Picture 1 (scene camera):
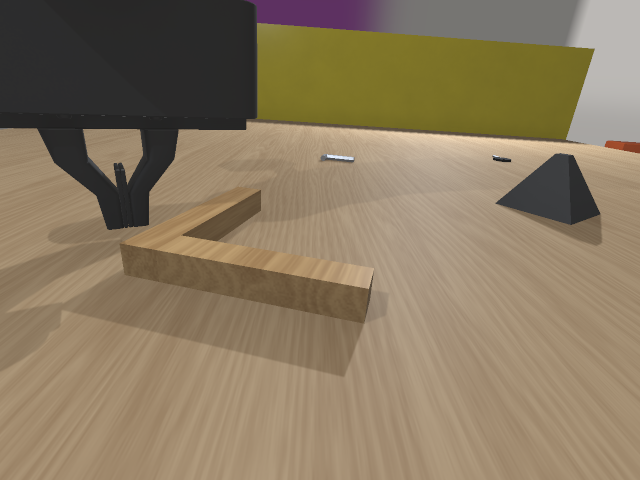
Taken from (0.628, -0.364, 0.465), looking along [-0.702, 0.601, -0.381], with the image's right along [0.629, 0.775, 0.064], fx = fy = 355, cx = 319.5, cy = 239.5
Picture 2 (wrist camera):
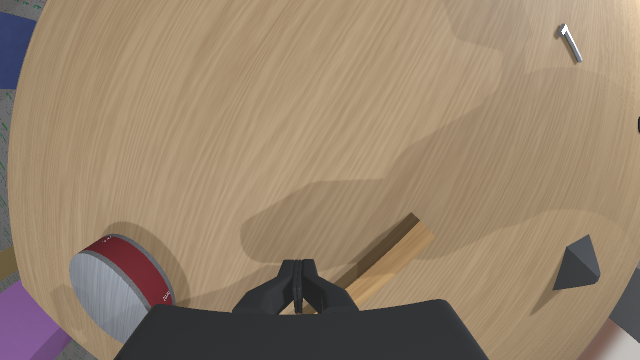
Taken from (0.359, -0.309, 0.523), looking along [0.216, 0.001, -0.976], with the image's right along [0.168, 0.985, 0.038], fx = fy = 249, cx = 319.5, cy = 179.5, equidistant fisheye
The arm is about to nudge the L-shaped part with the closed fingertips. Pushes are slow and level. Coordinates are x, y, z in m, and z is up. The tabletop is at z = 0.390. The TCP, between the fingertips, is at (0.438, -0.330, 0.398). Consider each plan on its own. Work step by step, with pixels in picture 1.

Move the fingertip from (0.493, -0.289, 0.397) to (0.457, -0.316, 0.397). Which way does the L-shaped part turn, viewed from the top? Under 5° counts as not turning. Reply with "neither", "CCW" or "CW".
Center of mass: (228, 242)
Path: (253, 245) to (169, 231)
Looking along the push, its line passes 0.001 m right of the center of mass.
That leaves almost no lever to turn it.
Answer: neither

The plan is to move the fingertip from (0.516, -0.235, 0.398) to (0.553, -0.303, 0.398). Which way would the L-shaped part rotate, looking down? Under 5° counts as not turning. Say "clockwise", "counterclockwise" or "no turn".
Center of mass: (228, 242)
Path: (369, 237) to (306, 315)
Looking along the push, its line passes 0.058 m left of the center of mass.
Pushing on the left turns it clockwise.
Answer: clockwise
